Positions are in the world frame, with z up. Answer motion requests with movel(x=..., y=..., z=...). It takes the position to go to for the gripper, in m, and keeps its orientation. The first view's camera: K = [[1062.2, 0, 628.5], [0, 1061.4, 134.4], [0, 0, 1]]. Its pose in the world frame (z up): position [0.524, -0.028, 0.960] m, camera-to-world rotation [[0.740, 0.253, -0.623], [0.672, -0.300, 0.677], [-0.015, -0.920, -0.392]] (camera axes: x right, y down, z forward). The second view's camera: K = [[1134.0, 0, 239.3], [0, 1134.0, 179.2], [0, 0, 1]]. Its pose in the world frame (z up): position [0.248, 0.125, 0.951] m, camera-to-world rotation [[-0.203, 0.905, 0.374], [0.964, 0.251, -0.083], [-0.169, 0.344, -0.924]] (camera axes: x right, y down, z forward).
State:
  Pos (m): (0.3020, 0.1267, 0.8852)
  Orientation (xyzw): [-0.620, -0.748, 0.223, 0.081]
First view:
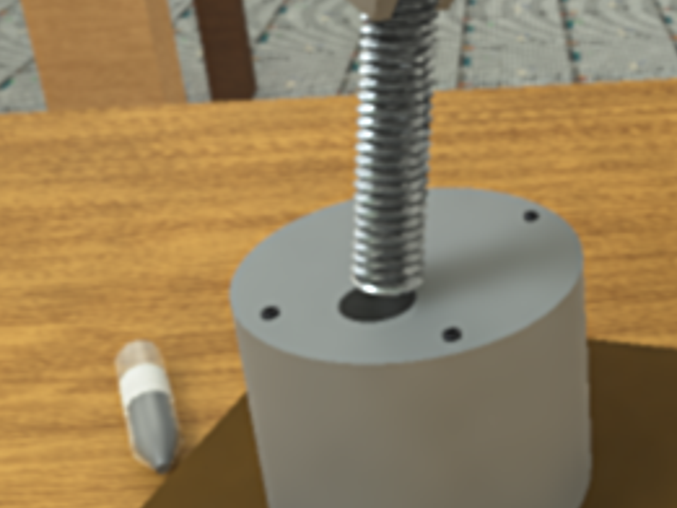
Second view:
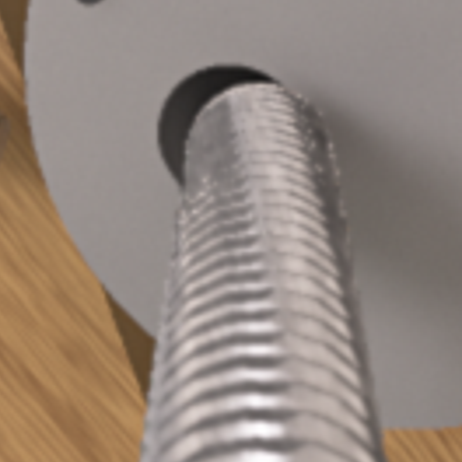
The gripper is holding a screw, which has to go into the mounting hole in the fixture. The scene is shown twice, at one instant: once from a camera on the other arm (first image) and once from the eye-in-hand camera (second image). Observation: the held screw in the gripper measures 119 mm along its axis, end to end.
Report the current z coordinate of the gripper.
0.8852 m
